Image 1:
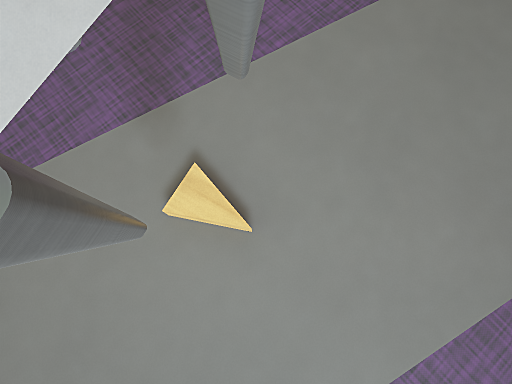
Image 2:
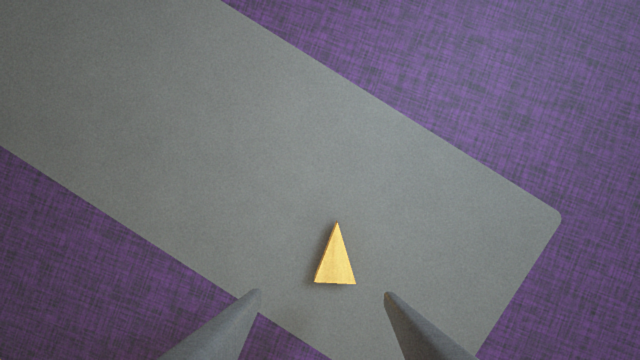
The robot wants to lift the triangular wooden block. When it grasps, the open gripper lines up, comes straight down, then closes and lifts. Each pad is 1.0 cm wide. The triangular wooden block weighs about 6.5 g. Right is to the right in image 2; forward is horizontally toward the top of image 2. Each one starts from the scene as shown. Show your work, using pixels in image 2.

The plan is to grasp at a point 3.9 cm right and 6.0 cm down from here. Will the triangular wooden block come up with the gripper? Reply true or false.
Open fingertips: [328, 261] and [413, 263]
Their height above the table: 0.9 cm
Way in: a finger hits the triangular wooden block at [328, 267].
Answer: false

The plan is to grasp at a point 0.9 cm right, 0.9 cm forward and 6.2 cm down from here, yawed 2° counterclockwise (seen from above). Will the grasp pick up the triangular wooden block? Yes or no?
Open fingertips: [291, 251] and [376, 250]
Their height above the table: 0.7 cm
Way in: clear.
The fingers overlap it by 0.7 cm from their tips.
Width at the pads: 1.9 cm
Once gripped, the pads press on it about 20° from head-on.
Weight: about 6.5 g
Center of mass: [335, 260], 0.7 cm horizontally from the middle of where it's gripped
The pads can hold that.
Answer: Yes

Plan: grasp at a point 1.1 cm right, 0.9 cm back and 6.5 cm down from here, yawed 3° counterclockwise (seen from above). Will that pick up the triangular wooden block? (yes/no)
Open fingertips: [294, 272] and [377, 269]
Their height above the table: 0.4 cm
Way in: clear.
The fingers overlap it by 1.0 cm from their tips.
Width at the pads: 3.1 cm
Once gripped, the pads press on it about 20° from head-on.
Weight: about 6.5 g
Center of mass: [335, 260], 1.1 cm horizontally from the middle of where it's gripped
The pads can hold that.
Answer: yes
